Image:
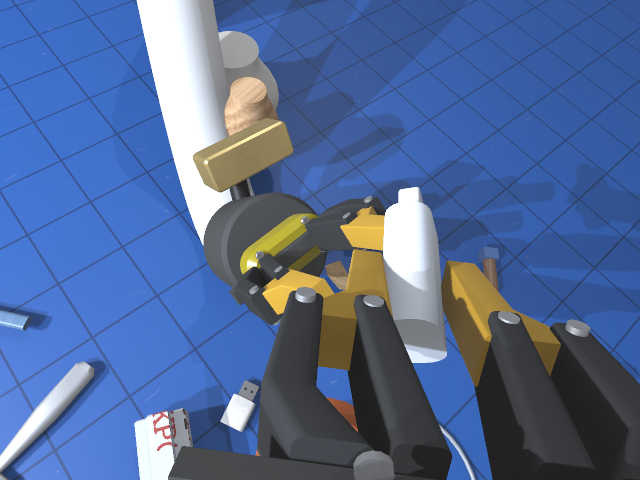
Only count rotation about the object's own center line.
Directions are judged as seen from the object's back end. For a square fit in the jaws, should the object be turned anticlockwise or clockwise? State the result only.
clockwise
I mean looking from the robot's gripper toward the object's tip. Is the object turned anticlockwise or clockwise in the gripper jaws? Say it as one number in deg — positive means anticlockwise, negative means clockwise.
+23
